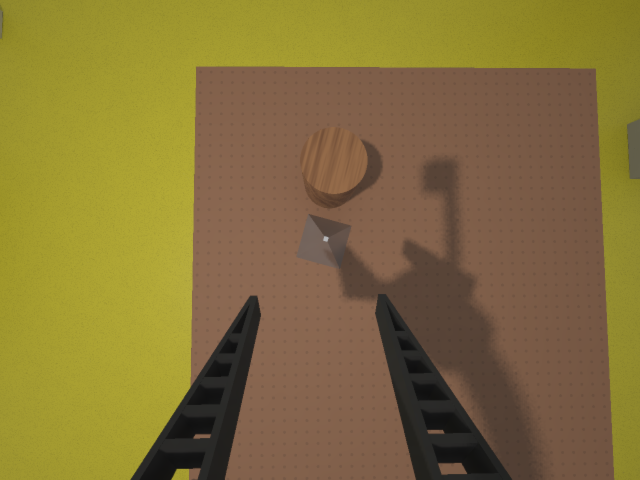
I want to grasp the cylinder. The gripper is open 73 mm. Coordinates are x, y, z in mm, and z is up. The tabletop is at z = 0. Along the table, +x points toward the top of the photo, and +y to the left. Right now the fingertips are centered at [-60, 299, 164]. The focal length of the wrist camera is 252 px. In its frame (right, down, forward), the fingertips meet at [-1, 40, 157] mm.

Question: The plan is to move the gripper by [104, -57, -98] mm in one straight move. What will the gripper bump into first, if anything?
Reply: The cylinder

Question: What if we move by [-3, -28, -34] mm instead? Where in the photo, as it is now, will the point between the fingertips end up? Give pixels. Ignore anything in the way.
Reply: [354, 298]

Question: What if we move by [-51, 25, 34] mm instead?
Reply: [265, 428]

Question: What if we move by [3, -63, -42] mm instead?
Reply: [397, 289]

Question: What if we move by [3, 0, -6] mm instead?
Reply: [318, 298]
